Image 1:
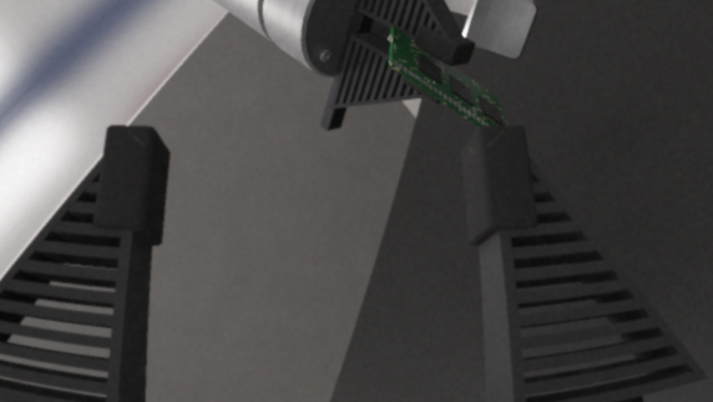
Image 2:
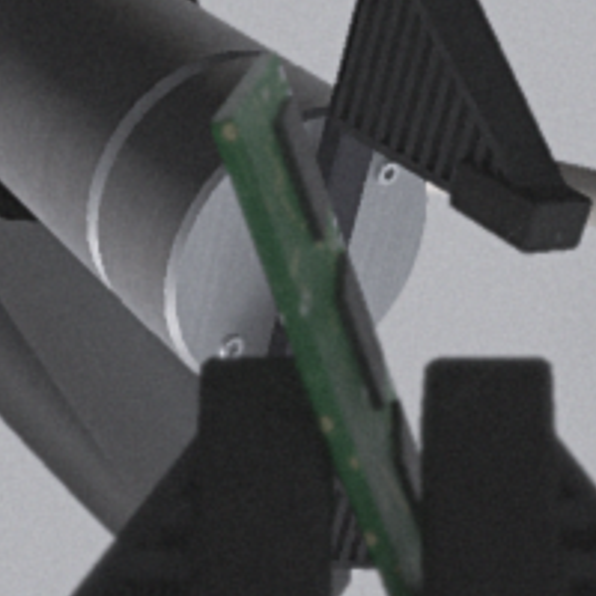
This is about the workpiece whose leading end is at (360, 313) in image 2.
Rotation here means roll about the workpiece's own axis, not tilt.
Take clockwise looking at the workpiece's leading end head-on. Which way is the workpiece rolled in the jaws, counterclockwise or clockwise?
clockwise
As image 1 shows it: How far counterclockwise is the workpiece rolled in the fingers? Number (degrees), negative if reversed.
-18.7
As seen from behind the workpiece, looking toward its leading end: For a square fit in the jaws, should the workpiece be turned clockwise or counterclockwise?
clockwise
